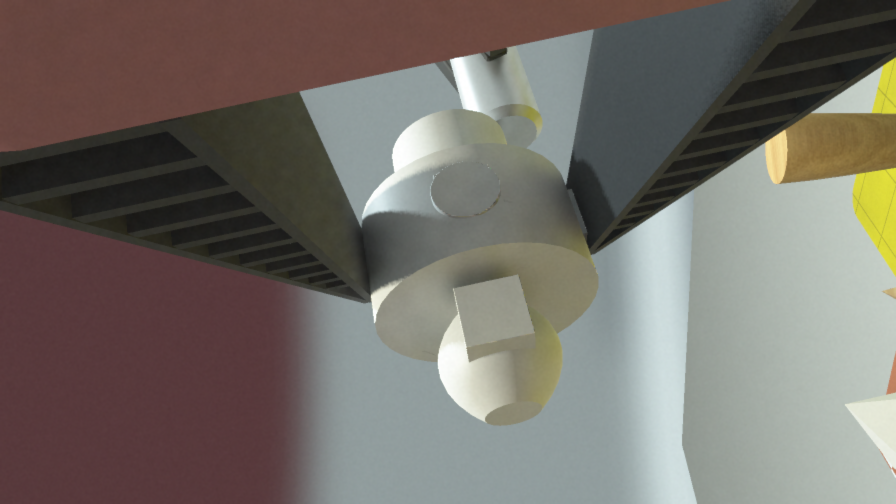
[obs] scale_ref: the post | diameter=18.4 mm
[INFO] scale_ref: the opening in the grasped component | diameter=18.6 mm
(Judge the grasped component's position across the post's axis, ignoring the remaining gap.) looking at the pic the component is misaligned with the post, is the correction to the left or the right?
to the right
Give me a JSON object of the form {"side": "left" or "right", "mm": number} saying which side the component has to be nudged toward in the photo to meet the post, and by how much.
{"side": "right", "mm": 15.3}
